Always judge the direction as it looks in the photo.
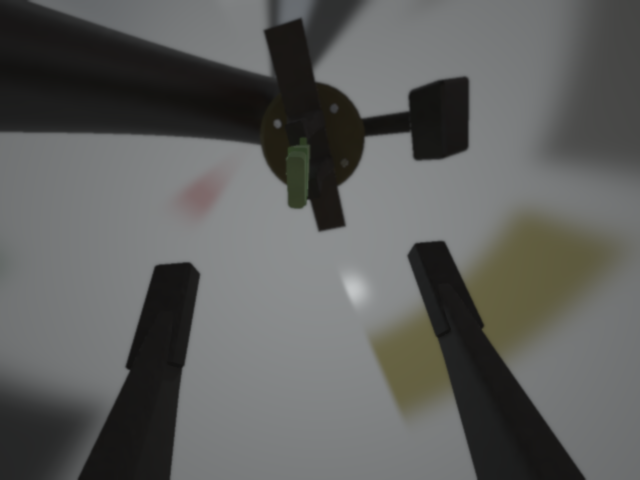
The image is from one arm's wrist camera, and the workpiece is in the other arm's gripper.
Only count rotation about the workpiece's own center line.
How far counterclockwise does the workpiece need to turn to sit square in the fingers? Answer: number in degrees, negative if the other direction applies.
16
